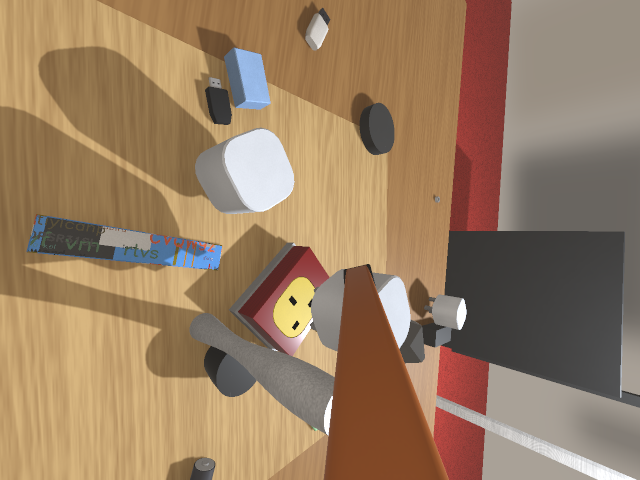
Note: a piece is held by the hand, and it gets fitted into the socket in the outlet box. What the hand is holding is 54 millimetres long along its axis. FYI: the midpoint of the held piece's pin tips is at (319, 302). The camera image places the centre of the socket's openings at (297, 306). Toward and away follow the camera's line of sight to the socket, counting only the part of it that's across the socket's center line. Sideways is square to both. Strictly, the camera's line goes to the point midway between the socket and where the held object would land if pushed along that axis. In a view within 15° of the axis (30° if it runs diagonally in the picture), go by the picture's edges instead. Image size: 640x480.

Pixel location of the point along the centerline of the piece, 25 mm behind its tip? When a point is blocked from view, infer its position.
(348, 309)
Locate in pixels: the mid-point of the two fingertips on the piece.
(367, 309)
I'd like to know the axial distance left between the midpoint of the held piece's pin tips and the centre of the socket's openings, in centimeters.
3.24
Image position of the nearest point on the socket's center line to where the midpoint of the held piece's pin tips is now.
(327, 315)
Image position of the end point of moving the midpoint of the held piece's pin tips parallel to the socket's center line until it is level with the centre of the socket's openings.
(289, 294)
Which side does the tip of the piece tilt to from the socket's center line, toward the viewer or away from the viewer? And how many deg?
0.0°
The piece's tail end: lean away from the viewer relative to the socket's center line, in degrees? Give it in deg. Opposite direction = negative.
0.0
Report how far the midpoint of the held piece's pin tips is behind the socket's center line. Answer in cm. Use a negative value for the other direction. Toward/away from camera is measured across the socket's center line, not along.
-1.18
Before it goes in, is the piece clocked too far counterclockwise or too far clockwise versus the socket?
clockwise
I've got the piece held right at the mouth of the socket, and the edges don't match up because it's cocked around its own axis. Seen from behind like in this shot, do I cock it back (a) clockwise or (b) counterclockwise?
b
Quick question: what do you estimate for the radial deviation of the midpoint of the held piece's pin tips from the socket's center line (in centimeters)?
1.39
